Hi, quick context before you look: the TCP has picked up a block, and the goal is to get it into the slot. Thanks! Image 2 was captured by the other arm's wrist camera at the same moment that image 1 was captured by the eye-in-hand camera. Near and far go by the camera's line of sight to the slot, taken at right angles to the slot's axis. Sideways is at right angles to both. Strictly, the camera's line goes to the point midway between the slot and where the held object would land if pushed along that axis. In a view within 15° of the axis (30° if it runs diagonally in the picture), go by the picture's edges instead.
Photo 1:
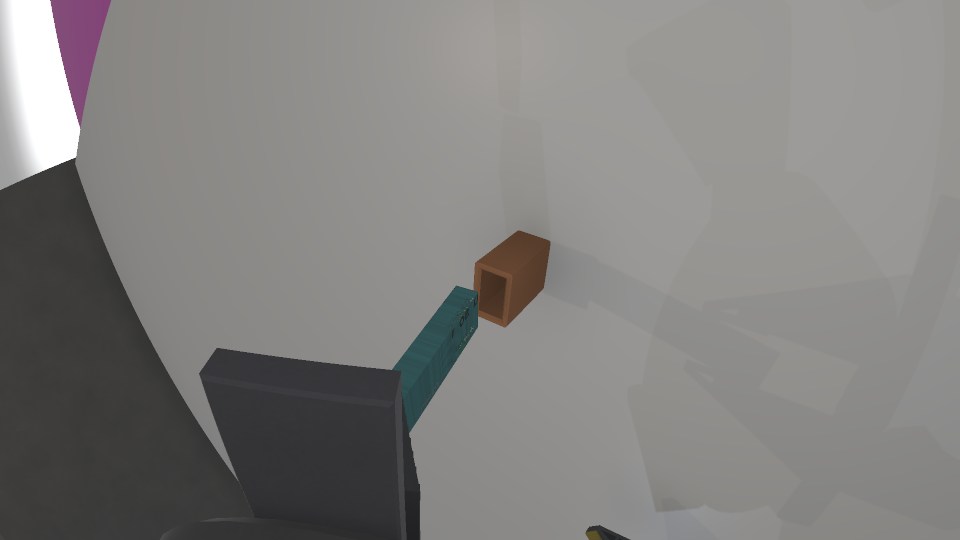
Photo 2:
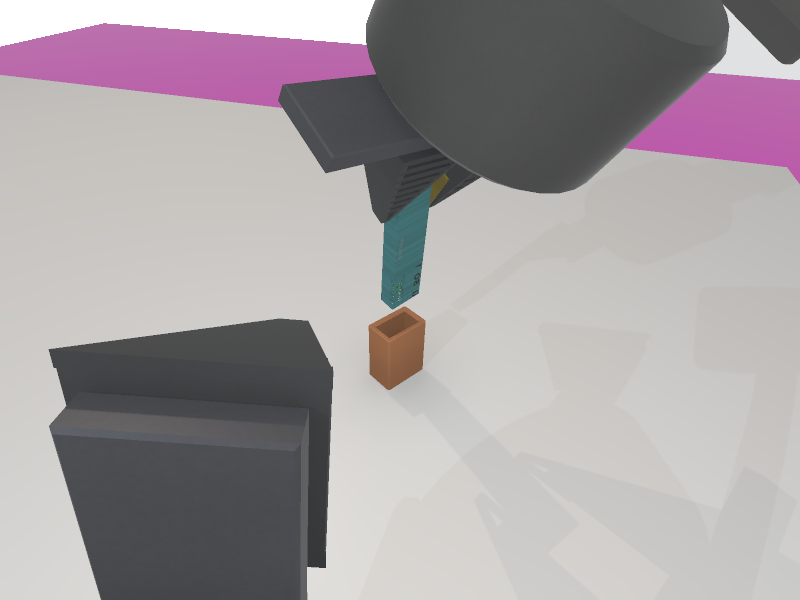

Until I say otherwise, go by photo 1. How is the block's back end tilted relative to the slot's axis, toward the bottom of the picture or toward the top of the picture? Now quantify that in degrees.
Down, 10.5°
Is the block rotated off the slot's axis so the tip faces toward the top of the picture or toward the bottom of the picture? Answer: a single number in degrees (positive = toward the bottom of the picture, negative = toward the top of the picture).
-10.5
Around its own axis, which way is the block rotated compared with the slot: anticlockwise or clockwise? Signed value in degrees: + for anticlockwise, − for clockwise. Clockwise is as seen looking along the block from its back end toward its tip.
0.3
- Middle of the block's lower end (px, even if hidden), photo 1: (468, 305)
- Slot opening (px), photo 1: (490, 295)
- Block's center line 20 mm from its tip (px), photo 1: (442, 341)
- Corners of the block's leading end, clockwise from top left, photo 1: (459, 286), (476, 291), (476, 323), (460, 318)
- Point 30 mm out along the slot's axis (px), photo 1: (443, 337)
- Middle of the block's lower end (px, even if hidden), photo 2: (399, 297)
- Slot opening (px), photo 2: (397, 322)
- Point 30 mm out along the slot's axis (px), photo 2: (398, 271)
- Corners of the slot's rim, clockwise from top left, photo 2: (375, 325), (404, 309), (418, 320), (389, 336)
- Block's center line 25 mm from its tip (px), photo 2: (403, 259)
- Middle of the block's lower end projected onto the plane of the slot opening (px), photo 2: (399, 319)
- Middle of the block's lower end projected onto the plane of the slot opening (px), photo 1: (487, 288)
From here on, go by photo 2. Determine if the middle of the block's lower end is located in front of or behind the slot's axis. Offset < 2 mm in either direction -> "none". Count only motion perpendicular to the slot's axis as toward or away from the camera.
Behind
